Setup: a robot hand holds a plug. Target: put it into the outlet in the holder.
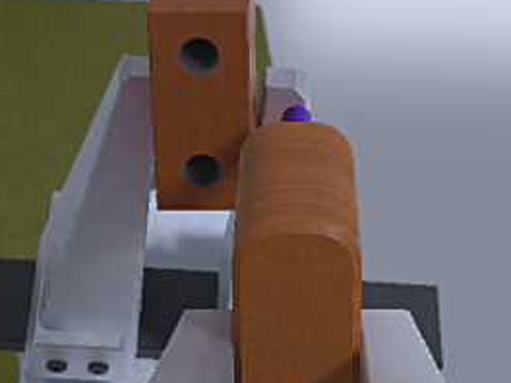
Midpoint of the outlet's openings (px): [200, 114]
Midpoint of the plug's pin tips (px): [296, 175]
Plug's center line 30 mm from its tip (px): [296, 305]
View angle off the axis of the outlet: 29°
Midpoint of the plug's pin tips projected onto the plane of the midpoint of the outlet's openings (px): [296, 157]
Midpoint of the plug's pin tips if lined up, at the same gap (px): [198, 132]
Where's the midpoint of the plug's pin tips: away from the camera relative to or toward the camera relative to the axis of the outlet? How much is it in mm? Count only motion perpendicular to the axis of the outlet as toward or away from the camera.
Away, 6.0 mm
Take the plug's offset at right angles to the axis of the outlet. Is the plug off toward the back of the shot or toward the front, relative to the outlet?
Toward the back
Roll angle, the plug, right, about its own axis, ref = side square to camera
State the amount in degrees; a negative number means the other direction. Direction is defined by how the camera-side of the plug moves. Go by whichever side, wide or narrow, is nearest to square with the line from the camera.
0
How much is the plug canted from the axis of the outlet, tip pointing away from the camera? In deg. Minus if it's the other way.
0
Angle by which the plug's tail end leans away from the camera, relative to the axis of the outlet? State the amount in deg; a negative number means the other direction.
0
